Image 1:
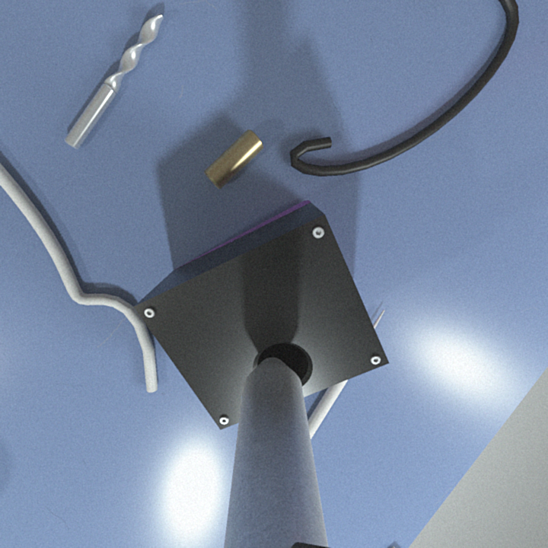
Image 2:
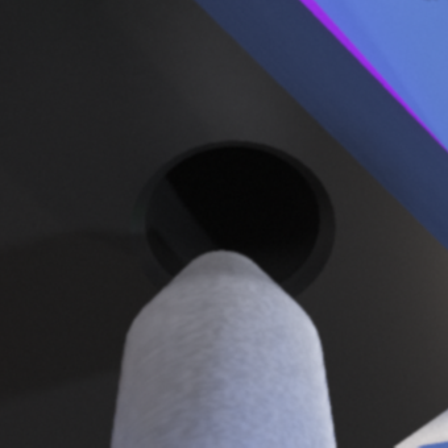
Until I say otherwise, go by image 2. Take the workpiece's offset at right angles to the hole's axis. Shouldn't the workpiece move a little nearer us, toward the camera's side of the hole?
Yes

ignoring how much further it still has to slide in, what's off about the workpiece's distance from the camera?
it's too far

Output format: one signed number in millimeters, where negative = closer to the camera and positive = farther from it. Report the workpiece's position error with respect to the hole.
5.8

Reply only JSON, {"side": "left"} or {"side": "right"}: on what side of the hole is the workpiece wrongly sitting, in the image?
{"side": "left"}

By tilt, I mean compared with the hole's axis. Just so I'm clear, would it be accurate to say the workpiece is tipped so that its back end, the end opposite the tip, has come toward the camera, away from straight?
Yes

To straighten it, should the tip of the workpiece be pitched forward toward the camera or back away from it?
The tip should be pitched forward toward the camera.
